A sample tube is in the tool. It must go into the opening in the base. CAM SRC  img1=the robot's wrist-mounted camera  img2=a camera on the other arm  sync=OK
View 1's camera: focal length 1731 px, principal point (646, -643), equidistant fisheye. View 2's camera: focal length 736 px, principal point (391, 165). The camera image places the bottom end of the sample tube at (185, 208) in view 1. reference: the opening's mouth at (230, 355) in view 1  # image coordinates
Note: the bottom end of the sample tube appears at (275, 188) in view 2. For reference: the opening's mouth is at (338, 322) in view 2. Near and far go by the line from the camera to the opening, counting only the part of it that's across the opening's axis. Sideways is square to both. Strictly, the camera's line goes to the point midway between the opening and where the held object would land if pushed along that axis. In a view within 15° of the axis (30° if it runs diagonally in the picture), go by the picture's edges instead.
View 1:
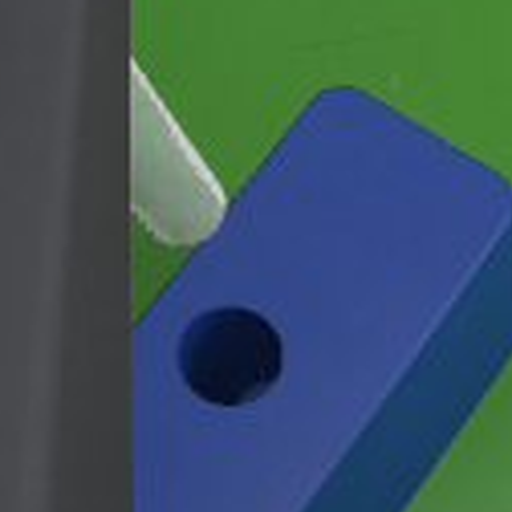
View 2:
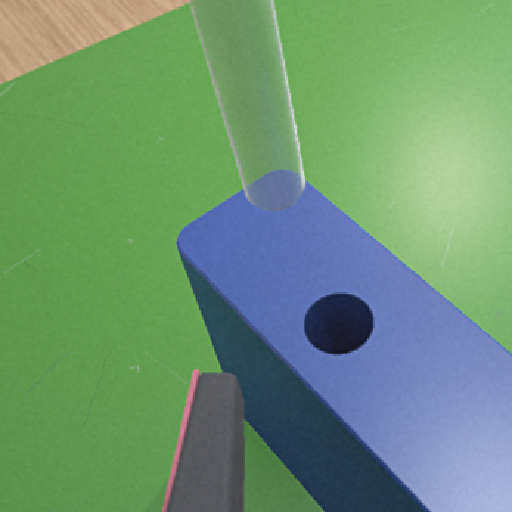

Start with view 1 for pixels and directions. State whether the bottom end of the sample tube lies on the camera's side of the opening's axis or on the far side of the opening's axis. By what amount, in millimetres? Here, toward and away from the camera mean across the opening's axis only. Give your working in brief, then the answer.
View 1: leading end at (185, 208), opening at (230, 355)
View 2: leading end at (275, 188), opening at (338, 322)
Let g be the gap along the axis, d the offset away from view 1's camera, and s the offset to the right in view 1
s ≈ 4.8 mm
In view 1 it looks 15.5 mm out along the axis: 0.27 g + 0.96 d - 0.04 s = 15.5
In view 2 it looks 20.7 mm out along the axis: 0.51 g - 0.2 d + 0.84 s = 20.7
Solving: g = 35.2 mm, d = 6.4 mm
=> 6.4 mm to the far side
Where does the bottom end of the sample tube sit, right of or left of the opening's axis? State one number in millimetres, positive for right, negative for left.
+4.8
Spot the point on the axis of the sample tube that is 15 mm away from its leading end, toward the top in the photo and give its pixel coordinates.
(148, 160)
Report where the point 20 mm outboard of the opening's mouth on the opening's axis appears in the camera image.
(201, 315)
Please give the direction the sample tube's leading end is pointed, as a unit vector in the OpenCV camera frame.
[0.02, 0.72, 0.70]
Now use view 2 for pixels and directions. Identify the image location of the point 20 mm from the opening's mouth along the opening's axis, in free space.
(332, 259)
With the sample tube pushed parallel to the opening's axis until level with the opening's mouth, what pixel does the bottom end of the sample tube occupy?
(298, 312)
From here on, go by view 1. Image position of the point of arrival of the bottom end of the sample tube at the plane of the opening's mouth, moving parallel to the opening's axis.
(236, 295)
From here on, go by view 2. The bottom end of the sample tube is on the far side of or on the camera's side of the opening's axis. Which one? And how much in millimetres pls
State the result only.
3.5 mm to the far side
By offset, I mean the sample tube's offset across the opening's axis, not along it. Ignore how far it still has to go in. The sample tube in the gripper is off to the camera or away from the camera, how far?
Away from the camera, 3.5 mm.
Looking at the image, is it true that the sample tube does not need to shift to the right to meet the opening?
No
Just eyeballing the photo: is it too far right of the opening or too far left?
It's too far left.
